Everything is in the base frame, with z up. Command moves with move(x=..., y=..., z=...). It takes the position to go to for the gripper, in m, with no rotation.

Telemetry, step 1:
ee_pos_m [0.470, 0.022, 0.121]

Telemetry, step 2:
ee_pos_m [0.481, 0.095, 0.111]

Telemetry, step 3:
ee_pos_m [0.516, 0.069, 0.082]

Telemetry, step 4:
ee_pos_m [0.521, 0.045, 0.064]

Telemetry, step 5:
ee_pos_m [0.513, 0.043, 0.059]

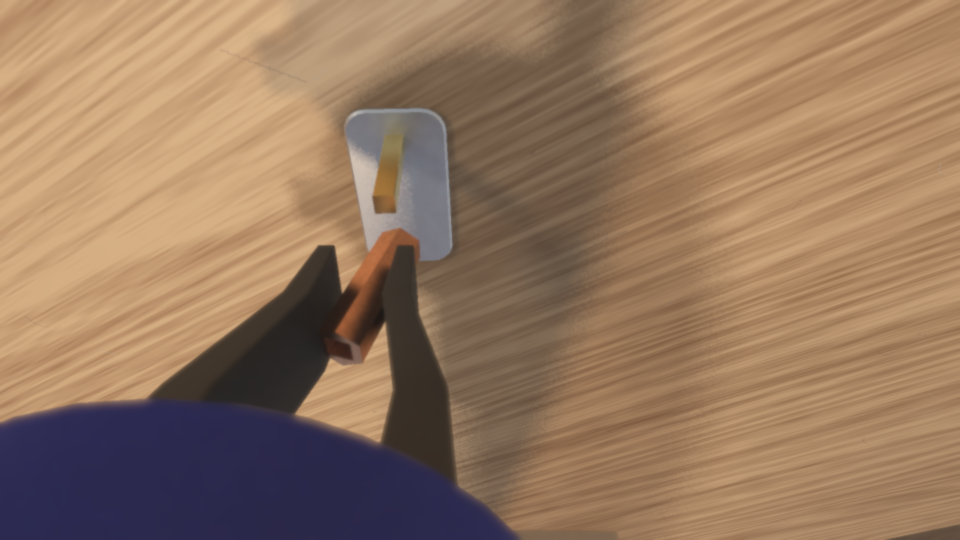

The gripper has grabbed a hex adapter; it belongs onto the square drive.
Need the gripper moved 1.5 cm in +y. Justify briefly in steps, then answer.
Now at [0.513, 0.043, 0.059]
Move by [0.000, 0.015, 0.000]
x: 0.513 + 0.000 = 0.513
y: 0.043 + 0.015 = 0.058
z: 0.059 + 0.000 = 0.059
Answer: move(x=0.513, y=0.058, z=0.059)
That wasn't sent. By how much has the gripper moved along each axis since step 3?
[-0.003, -0.026, -0.023]
